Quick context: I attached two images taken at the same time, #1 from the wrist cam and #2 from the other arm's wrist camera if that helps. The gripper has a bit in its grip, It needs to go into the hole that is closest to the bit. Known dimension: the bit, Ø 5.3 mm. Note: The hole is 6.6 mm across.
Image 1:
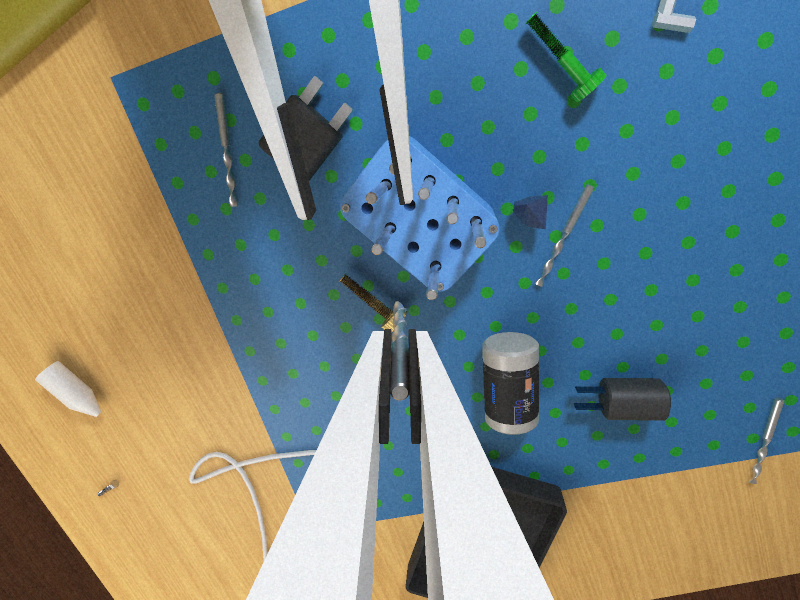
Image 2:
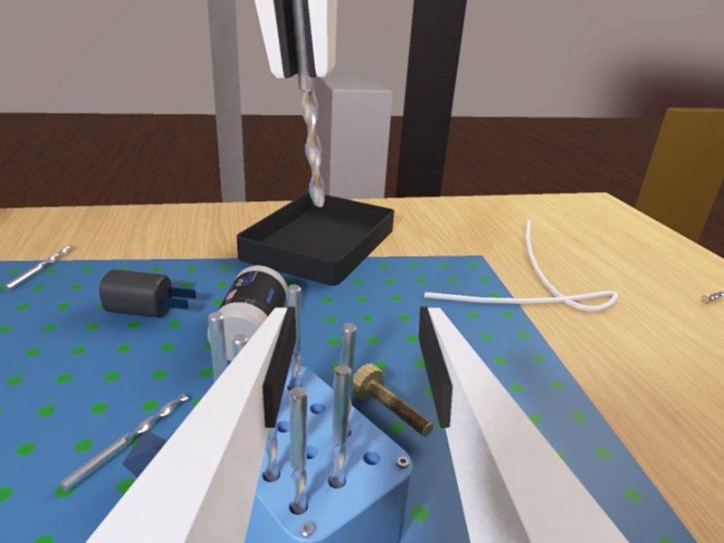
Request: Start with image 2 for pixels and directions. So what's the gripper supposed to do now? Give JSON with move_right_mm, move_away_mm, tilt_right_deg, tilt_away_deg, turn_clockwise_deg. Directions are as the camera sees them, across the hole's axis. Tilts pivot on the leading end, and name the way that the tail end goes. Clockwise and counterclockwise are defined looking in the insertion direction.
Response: {"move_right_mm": 1.4, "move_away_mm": -2.7, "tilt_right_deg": 6, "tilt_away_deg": -1, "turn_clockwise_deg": 0}
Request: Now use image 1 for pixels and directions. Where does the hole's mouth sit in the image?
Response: [413, 247]
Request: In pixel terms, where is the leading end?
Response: [400, 306]
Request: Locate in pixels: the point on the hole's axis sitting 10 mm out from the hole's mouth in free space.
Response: [411, 251]
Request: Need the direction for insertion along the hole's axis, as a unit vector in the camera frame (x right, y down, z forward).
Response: [0.10, -0.34, 0.94]
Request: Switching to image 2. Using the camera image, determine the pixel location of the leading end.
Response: [318, 204]
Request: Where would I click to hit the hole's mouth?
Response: [317, 408]
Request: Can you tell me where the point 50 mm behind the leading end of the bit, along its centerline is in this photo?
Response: [303, 44]
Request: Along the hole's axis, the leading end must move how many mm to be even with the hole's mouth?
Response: 89.8 mm
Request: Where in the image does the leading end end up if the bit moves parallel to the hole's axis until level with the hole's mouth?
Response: [314, 404]
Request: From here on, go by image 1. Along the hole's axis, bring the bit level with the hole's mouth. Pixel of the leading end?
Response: [416, 251]
